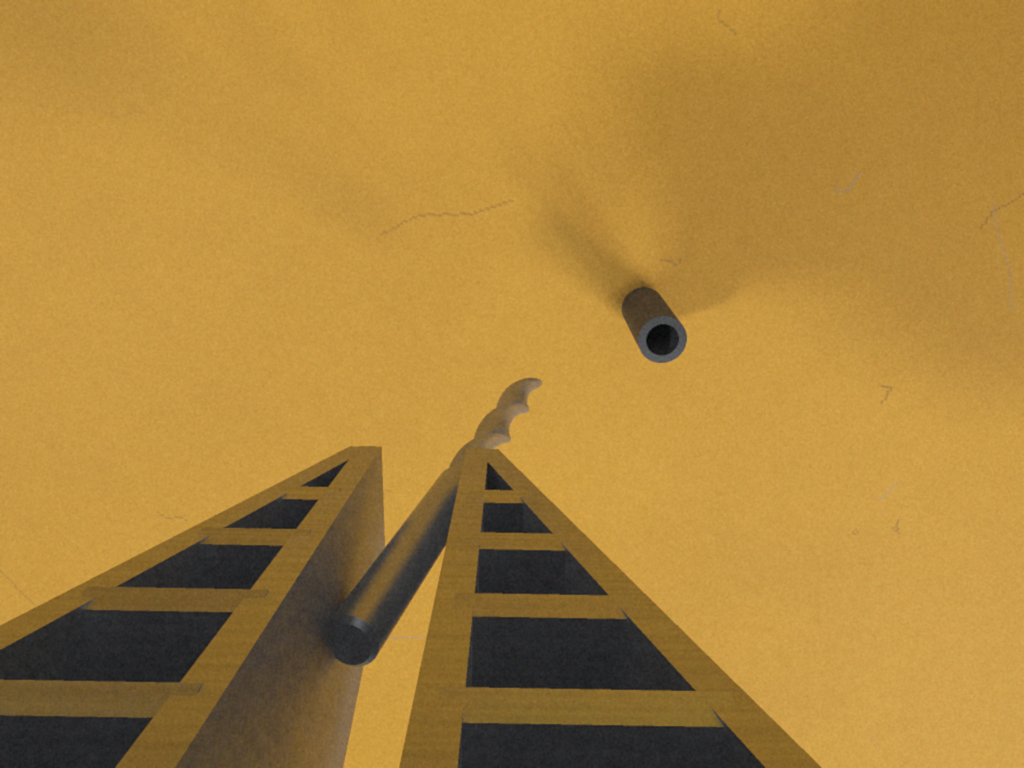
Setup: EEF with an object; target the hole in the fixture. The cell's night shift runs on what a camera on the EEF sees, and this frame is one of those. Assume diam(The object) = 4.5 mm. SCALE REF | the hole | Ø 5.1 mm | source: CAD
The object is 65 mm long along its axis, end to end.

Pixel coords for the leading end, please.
[527, 384]

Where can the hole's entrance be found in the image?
[662, 339]

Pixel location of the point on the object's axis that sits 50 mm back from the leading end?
[414, 548]

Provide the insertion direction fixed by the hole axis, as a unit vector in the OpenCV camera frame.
[0.00, -0.33, 0.94]

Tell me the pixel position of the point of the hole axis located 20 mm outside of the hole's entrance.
[688, 382]

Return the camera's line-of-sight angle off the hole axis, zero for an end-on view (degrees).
19.1°

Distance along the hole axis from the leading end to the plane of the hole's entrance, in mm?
8 mm

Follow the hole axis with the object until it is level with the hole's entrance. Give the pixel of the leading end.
[526, 367]

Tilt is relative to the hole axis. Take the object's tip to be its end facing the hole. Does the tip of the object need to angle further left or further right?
Further left

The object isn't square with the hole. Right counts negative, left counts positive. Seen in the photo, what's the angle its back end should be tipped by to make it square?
-11.9°

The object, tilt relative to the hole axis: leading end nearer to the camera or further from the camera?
further

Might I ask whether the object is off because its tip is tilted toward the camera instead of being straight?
No
